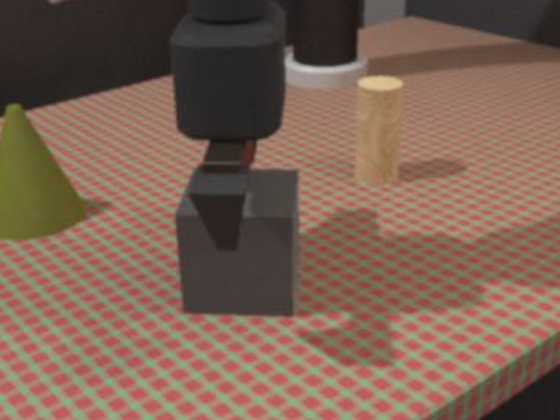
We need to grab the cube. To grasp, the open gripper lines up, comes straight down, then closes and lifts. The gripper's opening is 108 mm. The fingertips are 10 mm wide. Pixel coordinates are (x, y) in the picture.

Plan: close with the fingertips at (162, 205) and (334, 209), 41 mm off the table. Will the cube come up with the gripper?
Yes.
